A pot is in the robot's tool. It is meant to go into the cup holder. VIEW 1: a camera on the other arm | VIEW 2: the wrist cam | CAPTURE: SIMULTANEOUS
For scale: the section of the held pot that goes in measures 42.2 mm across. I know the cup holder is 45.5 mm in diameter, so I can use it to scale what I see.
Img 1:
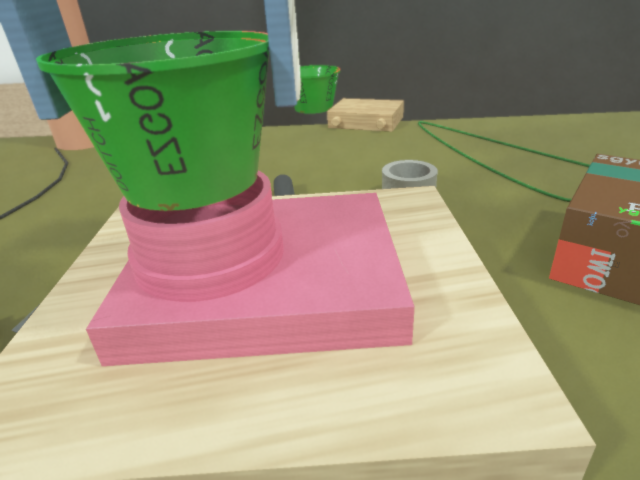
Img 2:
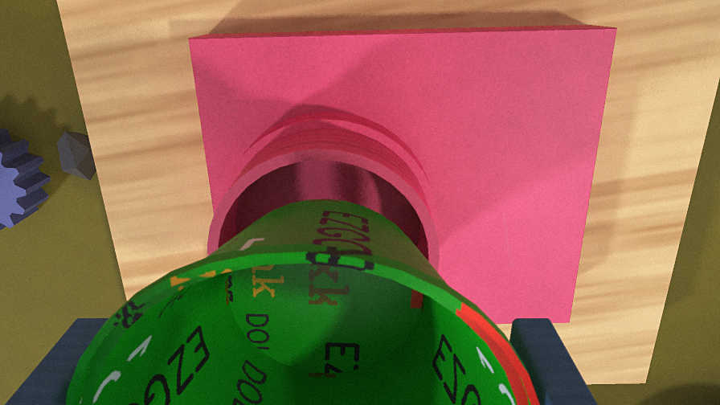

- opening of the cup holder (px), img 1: [196, 191]
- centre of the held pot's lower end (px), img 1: [192, 180]
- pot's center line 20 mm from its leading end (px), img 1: [179, 119]
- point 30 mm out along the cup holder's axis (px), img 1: [177, 102]
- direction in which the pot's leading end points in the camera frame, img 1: [0.05, 0.86, 0.51]
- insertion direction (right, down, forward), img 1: [0.05, 0.86, 0.51]
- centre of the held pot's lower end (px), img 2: [325, 292]
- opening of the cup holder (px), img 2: [323, 260]
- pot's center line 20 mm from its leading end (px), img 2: [318, 356]
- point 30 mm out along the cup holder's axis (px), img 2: [310, 351]
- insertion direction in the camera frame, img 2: [0.00, -0.38, 0.93]
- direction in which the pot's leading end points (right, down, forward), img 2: [0.00, -0.38, 0.93]
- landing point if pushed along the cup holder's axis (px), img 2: [327, 278]
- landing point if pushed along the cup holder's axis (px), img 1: [196, 196]

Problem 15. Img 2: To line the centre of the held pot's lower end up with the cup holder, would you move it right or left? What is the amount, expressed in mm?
1.4 mm left

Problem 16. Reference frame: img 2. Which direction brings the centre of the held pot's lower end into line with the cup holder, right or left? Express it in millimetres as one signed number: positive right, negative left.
-1.4

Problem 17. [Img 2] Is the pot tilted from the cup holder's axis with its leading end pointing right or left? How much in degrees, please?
0°

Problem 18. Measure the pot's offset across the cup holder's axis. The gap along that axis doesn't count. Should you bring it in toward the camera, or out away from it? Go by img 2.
In toward the camera

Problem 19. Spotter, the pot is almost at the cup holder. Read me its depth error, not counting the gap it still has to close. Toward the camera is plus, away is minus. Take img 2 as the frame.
-4.2 mm

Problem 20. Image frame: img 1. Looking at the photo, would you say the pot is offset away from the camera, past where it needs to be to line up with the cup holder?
No
